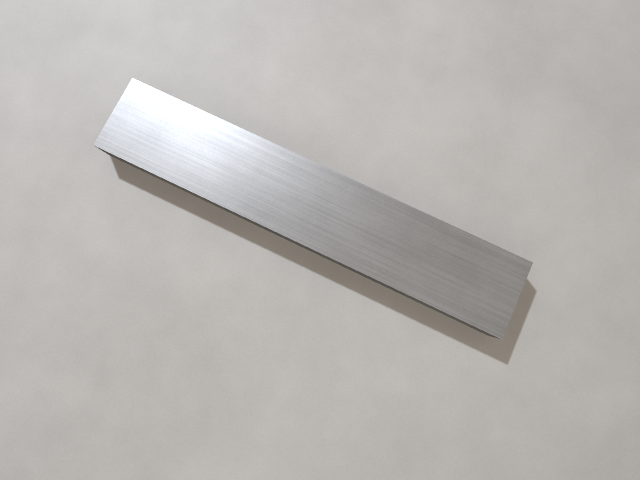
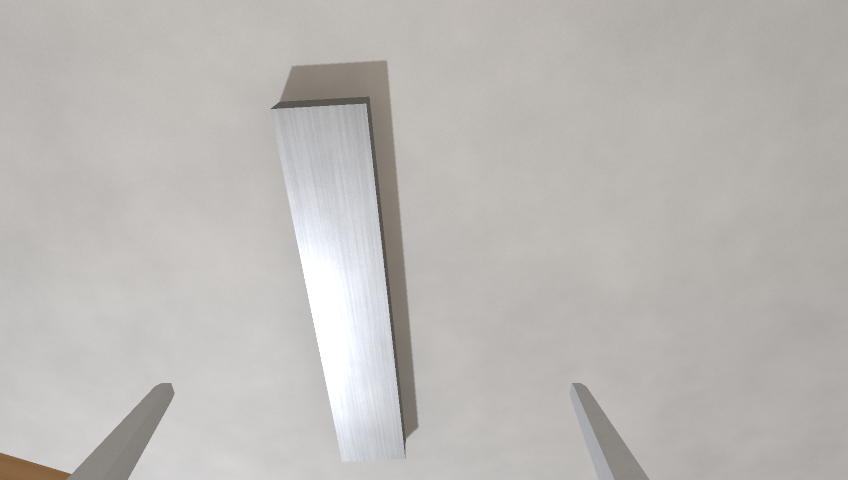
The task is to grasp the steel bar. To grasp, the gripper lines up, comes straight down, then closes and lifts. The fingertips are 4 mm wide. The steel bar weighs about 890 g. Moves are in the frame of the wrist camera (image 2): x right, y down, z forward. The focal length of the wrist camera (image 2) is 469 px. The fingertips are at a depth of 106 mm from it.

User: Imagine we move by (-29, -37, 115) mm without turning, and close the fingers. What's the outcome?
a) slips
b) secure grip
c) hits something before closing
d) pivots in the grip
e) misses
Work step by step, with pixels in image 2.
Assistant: Open fingertips: (241, 231) and (433, 232)
Their height above the table: 5 mm
Way in: clear.
The fingers overlap it by 9 mm from their tips.
Width at the pads: 38 mm
Once gripped, the pads press on it about 5° from head-on.
Weight: about 890 g
Center of mass: (353, 311), 45 mm horizontally from the middle of where it's gripped
That's more twist than the pads can resist.
Answer: d

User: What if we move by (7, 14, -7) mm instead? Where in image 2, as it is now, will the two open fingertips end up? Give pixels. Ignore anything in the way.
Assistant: (190, 464) and (614, 463)

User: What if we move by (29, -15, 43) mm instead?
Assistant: (336, 299) and (618, 300)

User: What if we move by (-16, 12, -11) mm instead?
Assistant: (61, 464) and (508, 463)
